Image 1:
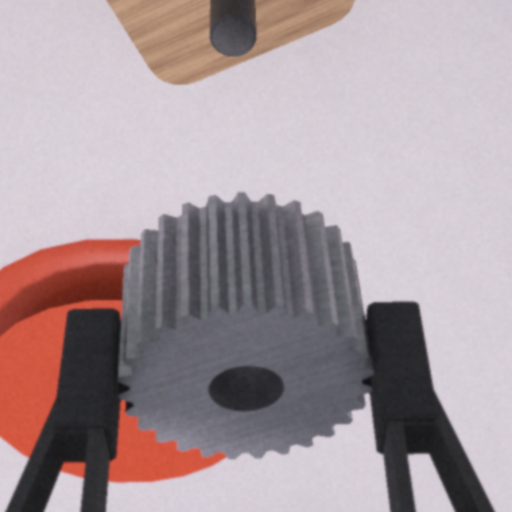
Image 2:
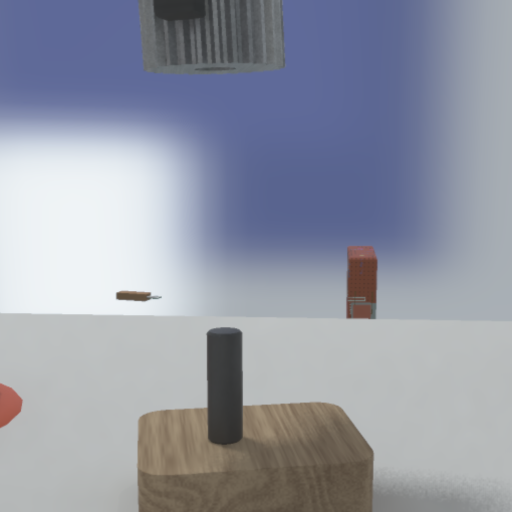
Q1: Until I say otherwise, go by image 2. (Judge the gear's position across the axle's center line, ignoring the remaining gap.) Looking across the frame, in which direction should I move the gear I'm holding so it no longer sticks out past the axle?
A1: To the right.
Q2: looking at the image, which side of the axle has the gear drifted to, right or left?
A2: left
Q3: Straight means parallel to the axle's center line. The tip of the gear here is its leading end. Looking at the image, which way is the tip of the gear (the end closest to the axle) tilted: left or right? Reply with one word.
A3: right
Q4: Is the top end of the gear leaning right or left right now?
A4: Left
